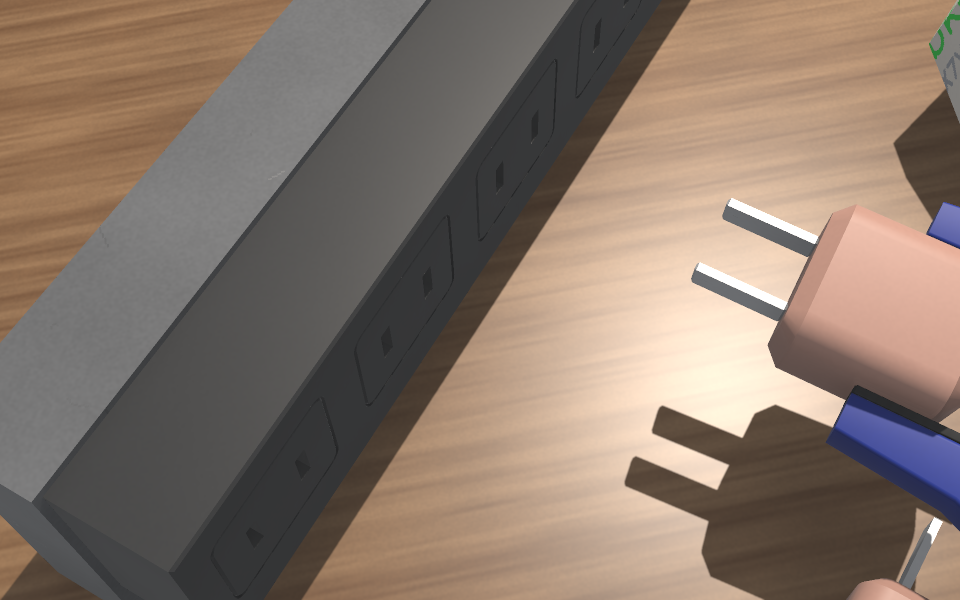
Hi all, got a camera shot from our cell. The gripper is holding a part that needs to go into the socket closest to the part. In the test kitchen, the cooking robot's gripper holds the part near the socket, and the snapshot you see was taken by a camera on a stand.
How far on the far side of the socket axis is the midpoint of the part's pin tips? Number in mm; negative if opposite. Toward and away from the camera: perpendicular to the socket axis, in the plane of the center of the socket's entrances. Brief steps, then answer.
Tip at (709, 239), socket at (517, 151)
Gap along the axis ≈ 36.9 mm
Pushed straight in, it lands at (517, 153)
Its miss has a component of 0.6 px away from the camera
Scale that way ≈ 1.62 px/mm
Offset = 0.6 / 1.62 = 0.4 mm
=> 0.4
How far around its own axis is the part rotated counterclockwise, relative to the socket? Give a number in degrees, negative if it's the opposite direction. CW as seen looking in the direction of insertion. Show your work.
Across its tip, its midline runs from (691, 275) to (727, 204)
Matched to the socket, that would run from (693, 271) to (725, 208)
So it's rolled about 11° counterclockwise
=> 11
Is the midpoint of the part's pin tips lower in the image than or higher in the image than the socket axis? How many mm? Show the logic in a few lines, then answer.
Tip at (709, 239), socket at (517, 151)
Gap along the axis ≈ 36.9 mm
Pushed straight in, it lands at (517, 153)
Its miss has a component of 1.6 px down in the image
Scale that way ≈ 5.74 px/mm
Offset = 1.6 / 5.74 = 0.3 mm
=> 0.3 mm lower
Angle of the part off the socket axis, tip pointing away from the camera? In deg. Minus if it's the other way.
-5
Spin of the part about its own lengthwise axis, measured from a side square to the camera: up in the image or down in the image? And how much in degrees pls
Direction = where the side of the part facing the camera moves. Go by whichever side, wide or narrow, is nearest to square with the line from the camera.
22 degrees up
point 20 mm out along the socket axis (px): (619, 197)
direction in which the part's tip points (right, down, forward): [-0.89, -0.43, 0.18]
